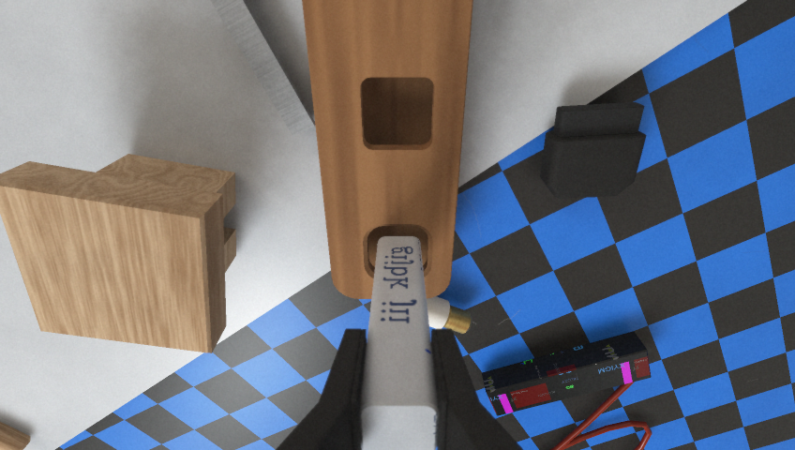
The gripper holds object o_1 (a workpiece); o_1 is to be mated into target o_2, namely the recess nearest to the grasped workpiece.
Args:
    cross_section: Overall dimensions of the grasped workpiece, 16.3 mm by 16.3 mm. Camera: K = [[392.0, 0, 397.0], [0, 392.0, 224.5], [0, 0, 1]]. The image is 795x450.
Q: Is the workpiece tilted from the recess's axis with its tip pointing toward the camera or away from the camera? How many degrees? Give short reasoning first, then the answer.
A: Tip at x=398, y=254
50 mm back along its center line: x=398, y=343
If it were straight, that would be at x=399, y=355
The difference has a component of 11.6 px toward the camera
At about 2.6 px/mm, that's 11.6 / 2.6 = 4.5 mm
Its back end leans asin(4.5 / 50) = 5° that way, so its tip points away from the camera
Answer: Away, 5°
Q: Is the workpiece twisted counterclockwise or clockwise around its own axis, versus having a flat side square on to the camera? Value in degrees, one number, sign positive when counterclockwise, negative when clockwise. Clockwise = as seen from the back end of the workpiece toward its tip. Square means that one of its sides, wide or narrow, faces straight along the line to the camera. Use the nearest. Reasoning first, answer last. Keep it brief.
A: Across its tip, its midline runs from x=379, y=254 to x=418, y=254
Square to the camera, that would run from x=379, y=254 to x=418, y=254
So it's rolled about 0°
Answer: 0
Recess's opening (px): x=397, y=254
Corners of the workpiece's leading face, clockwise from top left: x=378, y=236, x=419, y=236, x=418, y=271, x=379, y=271
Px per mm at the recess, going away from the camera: 2.1
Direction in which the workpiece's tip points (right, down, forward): [0.00, -0.41, 0.91]
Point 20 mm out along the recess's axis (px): x=398, y=286
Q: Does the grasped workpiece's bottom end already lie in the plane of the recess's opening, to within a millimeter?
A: Yes
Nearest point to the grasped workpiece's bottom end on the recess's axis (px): x=397, y=255
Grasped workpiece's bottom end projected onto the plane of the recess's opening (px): x=398, y=253
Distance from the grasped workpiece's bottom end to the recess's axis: 0.6 mm
